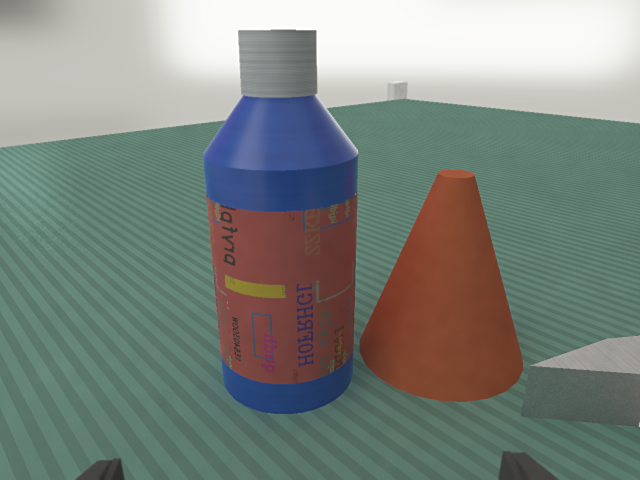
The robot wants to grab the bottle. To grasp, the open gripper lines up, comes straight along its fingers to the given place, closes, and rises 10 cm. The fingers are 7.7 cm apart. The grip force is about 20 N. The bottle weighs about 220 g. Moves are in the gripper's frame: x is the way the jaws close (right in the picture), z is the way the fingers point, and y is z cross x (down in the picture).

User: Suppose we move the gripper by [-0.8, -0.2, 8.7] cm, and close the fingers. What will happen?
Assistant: It slips out as the fingers close.
